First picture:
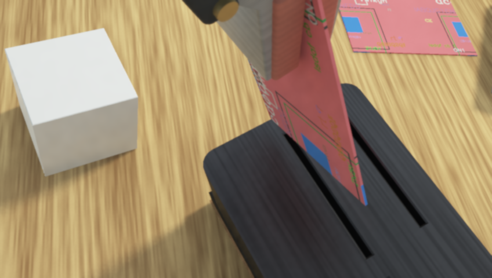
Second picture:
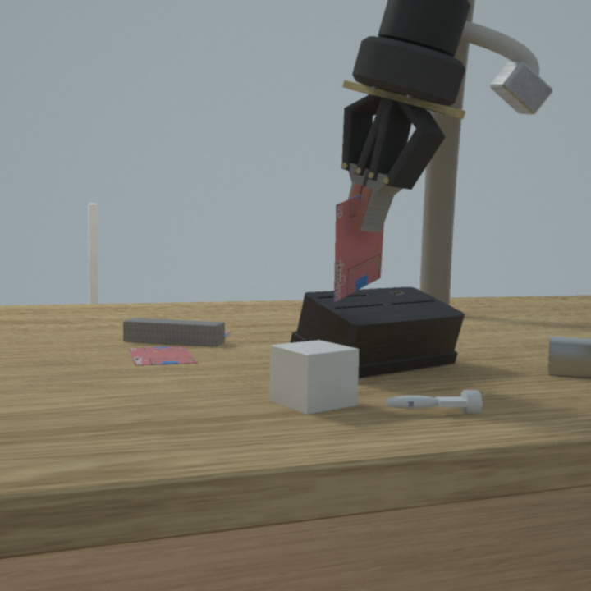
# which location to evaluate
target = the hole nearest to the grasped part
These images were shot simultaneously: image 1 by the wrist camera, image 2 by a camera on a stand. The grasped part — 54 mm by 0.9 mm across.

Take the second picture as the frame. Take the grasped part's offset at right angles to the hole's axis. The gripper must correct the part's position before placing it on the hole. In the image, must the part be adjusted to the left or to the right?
To the right

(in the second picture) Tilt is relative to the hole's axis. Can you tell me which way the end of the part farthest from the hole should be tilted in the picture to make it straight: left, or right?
Right

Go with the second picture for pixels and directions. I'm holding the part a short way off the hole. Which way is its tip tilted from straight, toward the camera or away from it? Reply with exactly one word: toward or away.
away

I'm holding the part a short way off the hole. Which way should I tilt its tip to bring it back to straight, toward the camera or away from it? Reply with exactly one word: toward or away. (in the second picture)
toward

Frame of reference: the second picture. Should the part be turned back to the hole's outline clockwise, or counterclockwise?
clockwise

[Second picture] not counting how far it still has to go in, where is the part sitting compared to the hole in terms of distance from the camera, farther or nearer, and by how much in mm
nearer, 5.7 mm
